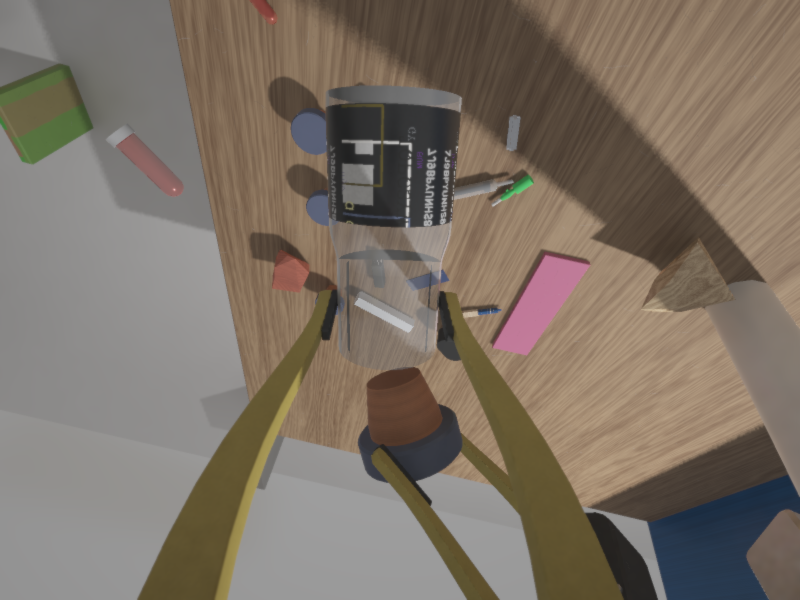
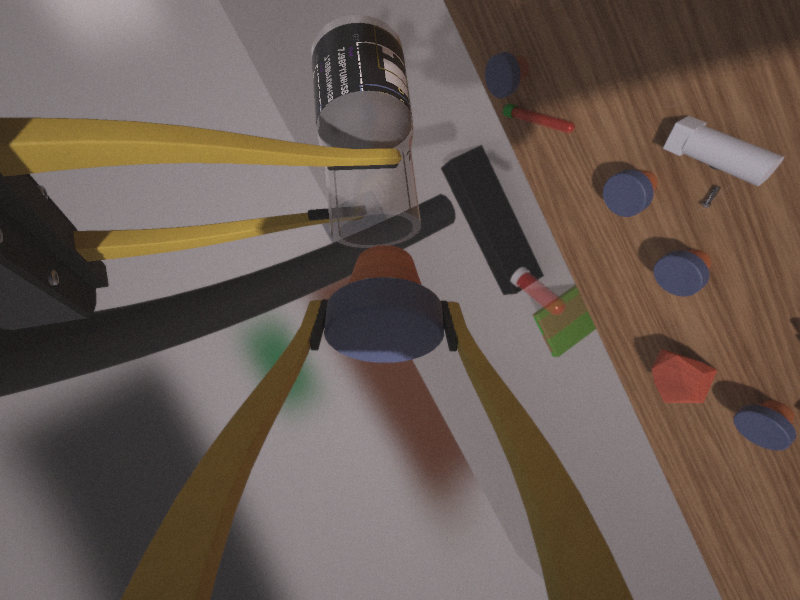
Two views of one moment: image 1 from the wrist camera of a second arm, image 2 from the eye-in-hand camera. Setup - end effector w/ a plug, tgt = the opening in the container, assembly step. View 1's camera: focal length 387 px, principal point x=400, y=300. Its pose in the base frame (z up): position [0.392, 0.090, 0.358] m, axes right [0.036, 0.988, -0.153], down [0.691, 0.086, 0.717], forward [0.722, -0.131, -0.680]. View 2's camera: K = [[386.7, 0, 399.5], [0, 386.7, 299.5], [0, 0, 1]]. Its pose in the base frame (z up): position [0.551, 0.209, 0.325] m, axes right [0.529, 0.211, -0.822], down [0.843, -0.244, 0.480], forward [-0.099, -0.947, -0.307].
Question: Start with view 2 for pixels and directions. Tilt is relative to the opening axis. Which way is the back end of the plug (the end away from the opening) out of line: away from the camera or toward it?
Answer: Toward it
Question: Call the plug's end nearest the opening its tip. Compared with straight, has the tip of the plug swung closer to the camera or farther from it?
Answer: farther
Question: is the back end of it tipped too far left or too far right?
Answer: left
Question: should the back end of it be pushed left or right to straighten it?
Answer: right
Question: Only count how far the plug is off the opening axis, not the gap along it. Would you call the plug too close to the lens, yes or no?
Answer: Yes
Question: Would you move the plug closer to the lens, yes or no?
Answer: No
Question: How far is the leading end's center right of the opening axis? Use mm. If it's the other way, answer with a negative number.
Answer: 2.1
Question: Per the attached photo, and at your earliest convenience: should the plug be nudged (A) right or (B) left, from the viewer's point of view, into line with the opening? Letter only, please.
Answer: B
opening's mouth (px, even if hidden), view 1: x=387, y=345
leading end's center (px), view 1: x=393, y=377
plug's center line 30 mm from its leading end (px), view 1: x=412, y=447
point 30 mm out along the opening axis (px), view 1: x=385, y=412
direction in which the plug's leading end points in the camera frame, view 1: [-0.25, -0.96, -0.13]
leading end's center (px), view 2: x=385, y=263
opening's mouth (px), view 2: x=376, y=231
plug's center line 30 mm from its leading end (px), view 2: x=384, y=333
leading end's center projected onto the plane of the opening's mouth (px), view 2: x=381, y=228
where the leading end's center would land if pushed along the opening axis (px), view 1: x=394, y=343
